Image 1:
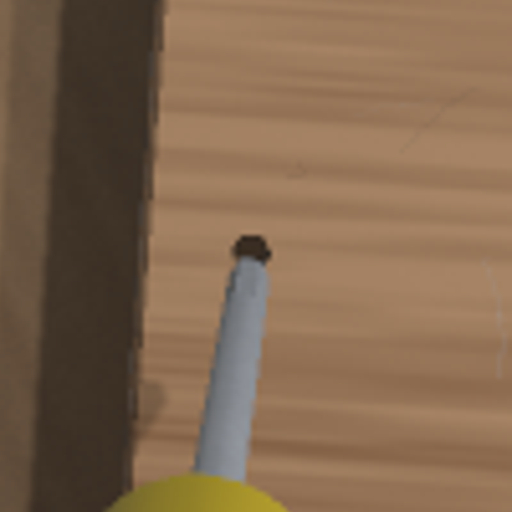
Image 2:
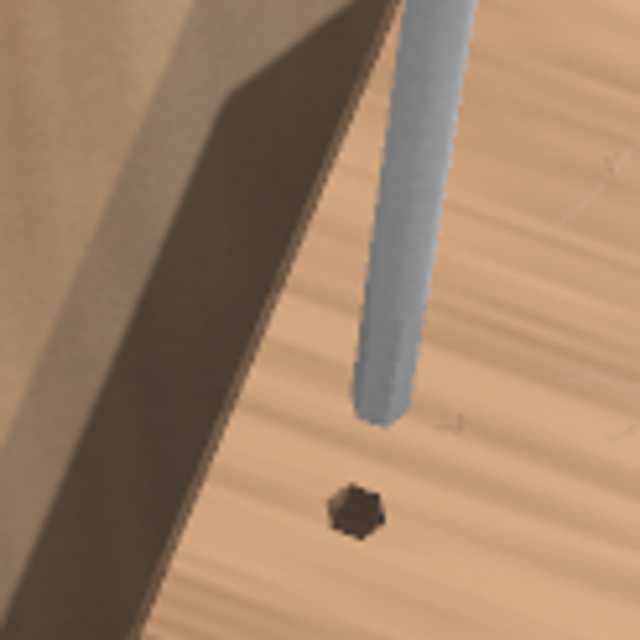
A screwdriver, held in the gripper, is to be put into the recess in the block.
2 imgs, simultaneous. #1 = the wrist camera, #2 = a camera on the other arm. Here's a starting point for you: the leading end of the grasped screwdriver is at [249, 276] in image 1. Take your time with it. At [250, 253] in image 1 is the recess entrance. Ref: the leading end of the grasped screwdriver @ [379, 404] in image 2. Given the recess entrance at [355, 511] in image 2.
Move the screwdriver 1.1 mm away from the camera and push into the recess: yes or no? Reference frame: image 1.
No. Swing the screwdriver's tail end 4° right and 2° away from the camera, pivoting on its tip. Then make that move, and push it straight in.
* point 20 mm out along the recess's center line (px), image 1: [260, 336]
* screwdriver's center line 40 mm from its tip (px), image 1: [220, 461]
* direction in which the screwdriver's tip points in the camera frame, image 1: [0.08, -0.13, 0.99]
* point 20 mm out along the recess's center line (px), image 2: [415, 314]
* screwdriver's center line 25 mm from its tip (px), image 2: [424, 102]
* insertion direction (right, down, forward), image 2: [-0.04, 0.34, 0.94]
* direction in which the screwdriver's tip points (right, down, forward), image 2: [0.03, 0.38, 0.92]
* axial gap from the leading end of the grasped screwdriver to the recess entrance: 9.3 mm
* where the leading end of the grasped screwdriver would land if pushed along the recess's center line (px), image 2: [353, 492]
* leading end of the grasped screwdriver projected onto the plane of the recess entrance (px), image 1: [245, 240]
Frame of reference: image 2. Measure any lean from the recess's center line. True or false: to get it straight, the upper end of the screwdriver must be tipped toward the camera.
True
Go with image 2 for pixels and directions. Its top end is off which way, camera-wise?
Away from the camera.
